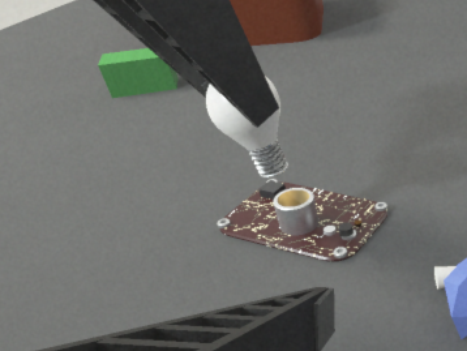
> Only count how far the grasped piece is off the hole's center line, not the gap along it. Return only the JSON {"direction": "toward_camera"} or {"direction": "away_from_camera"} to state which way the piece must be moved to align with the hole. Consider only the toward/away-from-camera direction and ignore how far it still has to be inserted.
{"direction": "away_from_camera"}
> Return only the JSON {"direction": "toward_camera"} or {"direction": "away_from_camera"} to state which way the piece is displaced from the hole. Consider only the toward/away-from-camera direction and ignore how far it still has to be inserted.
{"direction": "toward_camera"}
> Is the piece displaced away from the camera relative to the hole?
No
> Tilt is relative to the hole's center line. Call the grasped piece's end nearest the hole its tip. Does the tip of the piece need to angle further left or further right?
Further left
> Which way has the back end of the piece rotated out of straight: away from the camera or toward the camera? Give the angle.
Away from the camera, 6°
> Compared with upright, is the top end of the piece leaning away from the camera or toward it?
away
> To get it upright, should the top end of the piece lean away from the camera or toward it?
toward
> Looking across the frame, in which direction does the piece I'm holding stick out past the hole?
To the left.
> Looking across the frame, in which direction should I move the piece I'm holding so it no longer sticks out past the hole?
To the right.
